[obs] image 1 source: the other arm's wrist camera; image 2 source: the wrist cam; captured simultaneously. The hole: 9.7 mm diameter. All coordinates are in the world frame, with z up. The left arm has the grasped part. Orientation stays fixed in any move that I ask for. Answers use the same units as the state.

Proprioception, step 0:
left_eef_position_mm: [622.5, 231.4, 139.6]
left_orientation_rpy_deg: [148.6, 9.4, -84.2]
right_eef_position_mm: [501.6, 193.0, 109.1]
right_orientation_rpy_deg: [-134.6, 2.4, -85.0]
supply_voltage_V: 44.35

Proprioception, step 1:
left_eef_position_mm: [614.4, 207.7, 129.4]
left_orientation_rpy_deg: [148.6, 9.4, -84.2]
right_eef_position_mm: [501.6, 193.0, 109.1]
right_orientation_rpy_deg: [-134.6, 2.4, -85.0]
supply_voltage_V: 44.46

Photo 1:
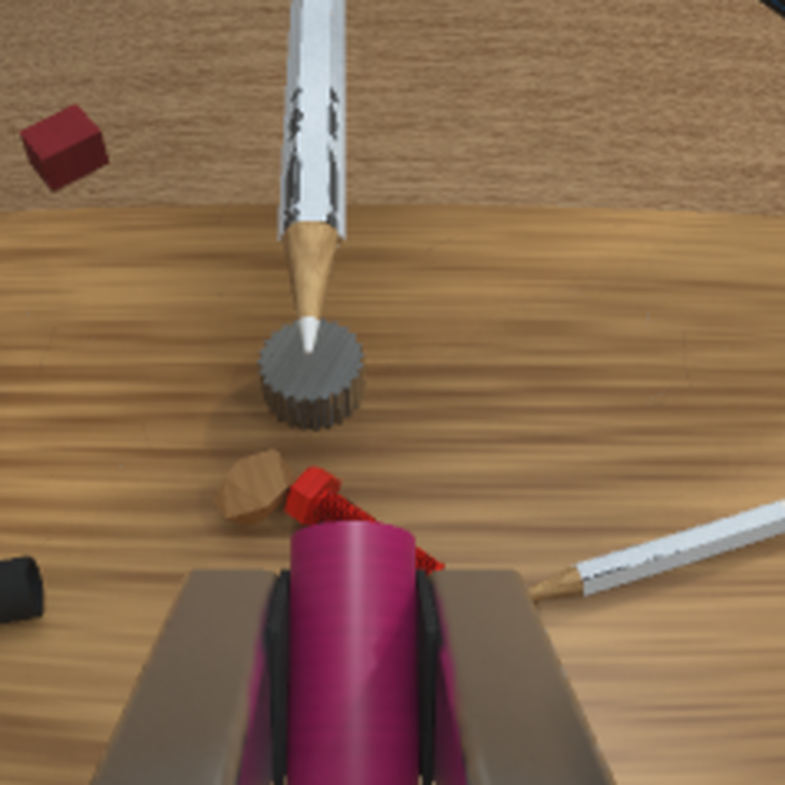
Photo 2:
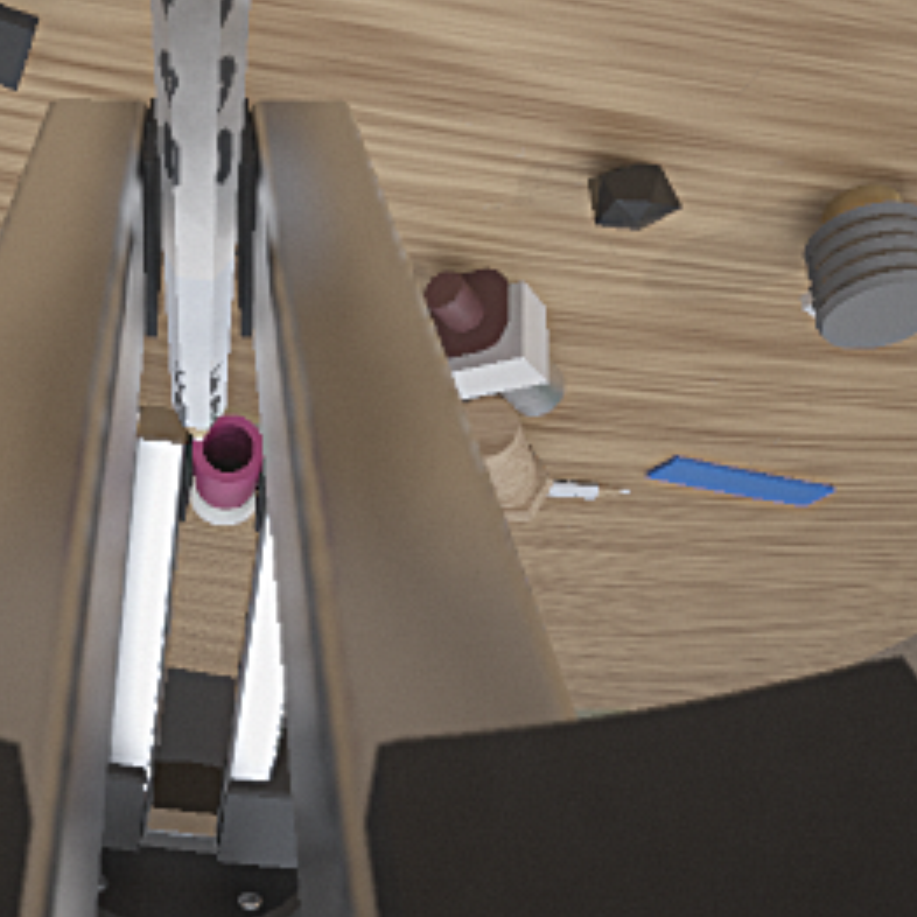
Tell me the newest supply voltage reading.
44.46 V
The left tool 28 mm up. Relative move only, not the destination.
[0.0, 0.0, 28.0]
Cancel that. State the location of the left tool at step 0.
[622.5, 231.4, 139.6]
